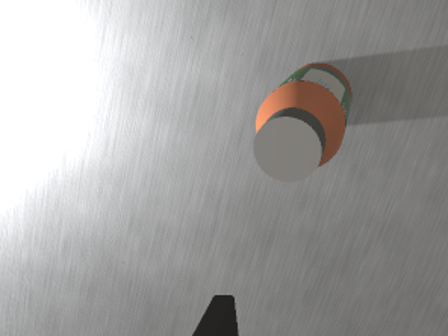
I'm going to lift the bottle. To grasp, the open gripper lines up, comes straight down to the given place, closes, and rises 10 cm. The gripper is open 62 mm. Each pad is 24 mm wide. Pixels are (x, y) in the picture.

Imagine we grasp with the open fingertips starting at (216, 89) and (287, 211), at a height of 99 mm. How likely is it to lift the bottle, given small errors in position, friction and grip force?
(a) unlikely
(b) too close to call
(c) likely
b
